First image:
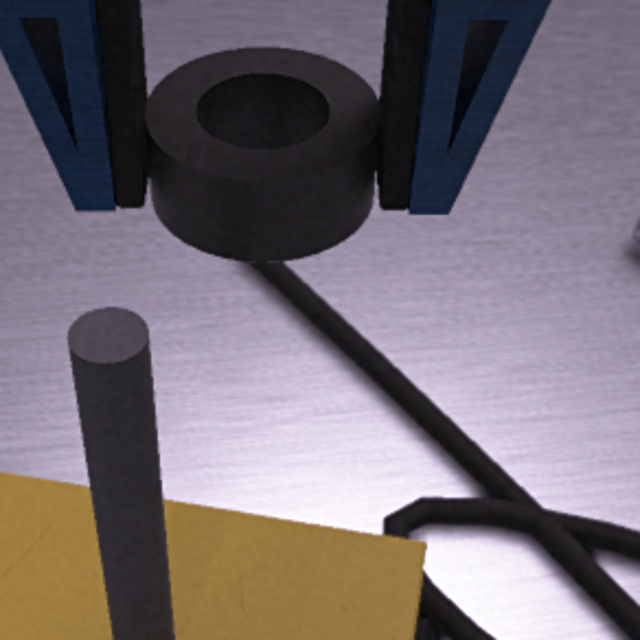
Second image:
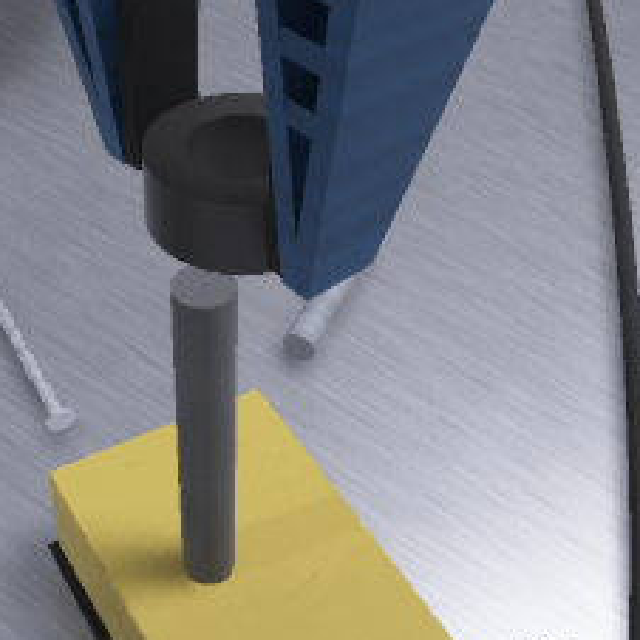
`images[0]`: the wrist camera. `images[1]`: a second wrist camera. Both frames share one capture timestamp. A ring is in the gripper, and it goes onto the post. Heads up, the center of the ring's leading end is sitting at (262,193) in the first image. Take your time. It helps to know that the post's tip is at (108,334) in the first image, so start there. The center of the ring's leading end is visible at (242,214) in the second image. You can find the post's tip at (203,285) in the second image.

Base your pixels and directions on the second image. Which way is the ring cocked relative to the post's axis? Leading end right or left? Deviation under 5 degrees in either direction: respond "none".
none

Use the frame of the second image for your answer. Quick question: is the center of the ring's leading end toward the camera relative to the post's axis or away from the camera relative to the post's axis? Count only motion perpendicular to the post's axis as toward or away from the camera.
toward

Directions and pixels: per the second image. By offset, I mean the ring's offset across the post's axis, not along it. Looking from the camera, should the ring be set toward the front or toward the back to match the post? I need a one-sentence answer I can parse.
It should be set toward the back.

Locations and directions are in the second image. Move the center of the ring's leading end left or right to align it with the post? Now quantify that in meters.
left, 0.0037 m

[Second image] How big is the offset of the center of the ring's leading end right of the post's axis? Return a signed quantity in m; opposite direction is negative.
+0.0037

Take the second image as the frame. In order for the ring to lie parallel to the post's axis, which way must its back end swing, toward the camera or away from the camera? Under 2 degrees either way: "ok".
ok
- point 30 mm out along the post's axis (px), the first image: (72,35)
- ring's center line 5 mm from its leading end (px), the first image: (262,136)
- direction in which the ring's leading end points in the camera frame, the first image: [0.01, 0.68, 0.74]
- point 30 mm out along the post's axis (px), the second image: (199,39)
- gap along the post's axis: 0.0210 m
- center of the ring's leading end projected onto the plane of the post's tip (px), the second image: (239,385)
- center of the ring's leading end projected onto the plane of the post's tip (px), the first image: (261,389)

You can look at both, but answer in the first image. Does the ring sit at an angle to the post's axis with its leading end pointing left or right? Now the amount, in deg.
0 degrees

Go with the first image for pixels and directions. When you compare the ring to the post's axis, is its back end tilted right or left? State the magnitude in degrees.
0 degrees
